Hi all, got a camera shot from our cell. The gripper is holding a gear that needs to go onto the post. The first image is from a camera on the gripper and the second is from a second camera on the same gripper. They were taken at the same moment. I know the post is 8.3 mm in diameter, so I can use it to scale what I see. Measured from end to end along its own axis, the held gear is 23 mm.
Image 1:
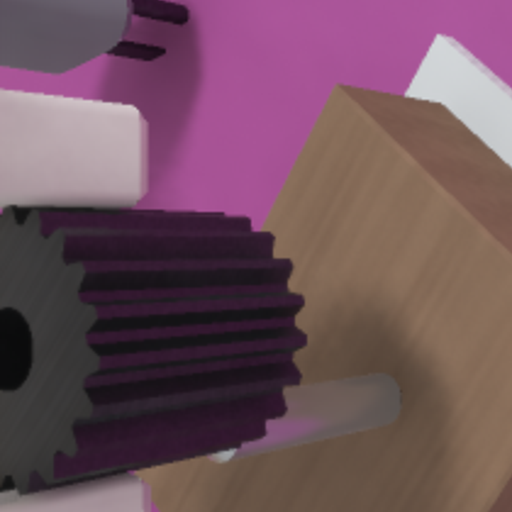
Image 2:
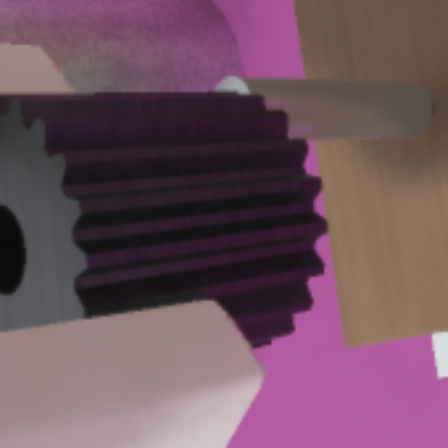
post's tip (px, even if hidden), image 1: [208, 432]
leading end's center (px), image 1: [222, 330]
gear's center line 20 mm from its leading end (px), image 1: [40, 346]
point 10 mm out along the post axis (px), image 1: [124, 449]
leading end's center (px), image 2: [245, 218]
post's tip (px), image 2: [220, 110]
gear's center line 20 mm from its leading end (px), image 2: [39, 245]
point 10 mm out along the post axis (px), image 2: [128, 110]
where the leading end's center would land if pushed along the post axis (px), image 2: [258, 217]
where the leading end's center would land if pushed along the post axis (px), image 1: [234, 329]
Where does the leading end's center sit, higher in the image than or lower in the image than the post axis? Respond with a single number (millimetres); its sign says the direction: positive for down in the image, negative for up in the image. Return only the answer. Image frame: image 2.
13
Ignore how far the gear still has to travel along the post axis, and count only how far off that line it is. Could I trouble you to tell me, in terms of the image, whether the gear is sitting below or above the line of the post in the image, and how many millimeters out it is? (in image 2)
Below, 13 mm
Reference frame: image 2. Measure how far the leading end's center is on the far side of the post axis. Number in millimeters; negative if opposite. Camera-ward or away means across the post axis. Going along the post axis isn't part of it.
-6
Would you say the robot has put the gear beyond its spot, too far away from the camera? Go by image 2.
No
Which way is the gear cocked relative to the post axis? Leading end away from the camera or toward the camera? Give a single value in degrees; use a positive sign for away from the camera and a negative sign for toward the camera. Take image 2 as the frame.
-1
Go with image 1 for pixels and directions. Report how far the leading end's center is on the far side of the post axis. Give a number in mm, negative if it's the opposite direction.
-7
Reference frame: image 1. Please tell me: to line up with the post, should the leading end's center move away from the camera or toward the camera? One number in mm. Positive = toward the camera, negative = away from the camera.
-7
